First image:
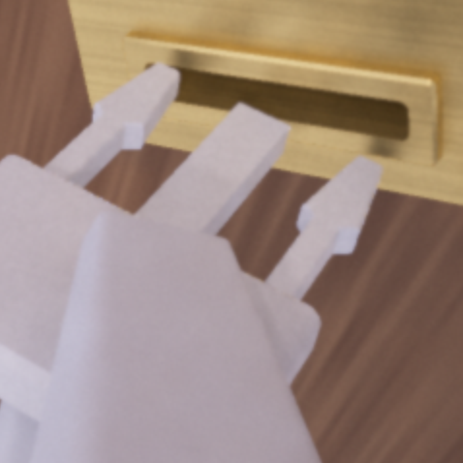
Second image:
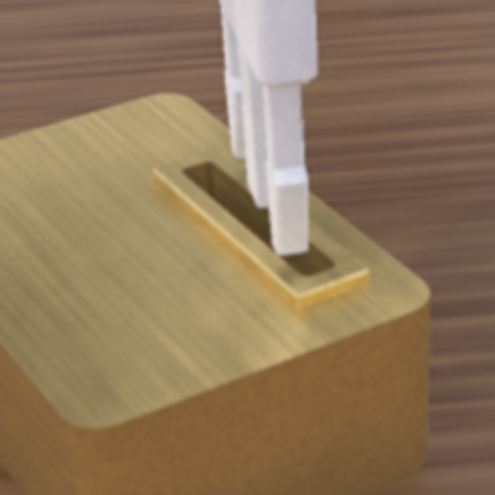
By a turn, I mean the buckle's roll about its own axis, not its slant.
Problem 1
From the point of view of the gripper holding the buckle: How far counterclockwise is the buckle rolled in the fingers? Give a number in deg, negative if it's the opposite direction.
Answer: +18

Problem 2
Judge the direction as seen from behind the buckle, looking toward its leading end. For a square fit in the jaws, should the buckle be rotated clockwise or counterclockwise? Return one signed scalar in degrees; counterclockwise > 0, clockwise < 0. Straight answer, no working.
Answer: -18

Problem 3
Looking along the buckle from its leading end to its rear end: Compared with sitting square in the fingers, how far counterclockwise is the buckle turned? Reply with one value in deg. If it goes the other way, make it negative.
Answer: -18

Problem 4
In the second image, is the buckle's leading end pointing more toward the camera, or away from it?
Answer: away

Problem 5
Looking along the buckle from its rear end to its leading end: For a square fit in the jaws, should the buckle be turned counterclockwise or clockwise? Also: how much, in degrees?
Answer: clockwise, 18°

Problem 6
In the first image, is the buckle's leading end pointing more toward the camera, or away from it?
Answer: away
